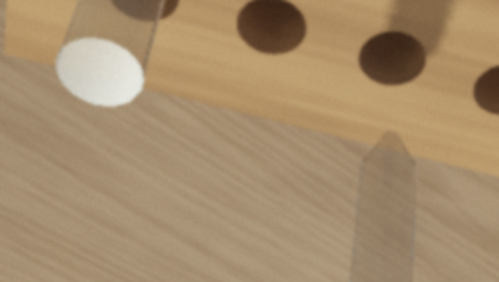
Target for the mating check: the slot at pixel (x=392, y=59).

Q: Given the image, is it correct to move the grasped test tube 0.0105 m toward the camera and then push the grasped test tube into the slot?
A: No. Tilt the grasped test tube's tail end 3° right, pivoting on its tip. Then make that move, and slide it straight in.
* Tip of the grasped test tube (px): (391, 135)
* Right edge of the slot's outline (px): (426, 58)
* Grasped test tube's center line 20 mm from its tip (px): (385, 214)
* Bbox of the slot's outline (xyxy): [358, 31, 426, 85]
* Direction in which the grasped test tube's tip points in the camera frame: [0.06, -0.75, 0.66]
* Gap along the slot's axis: 0.0091 m
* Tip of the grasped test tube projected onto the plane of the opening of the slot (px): (390, 103)
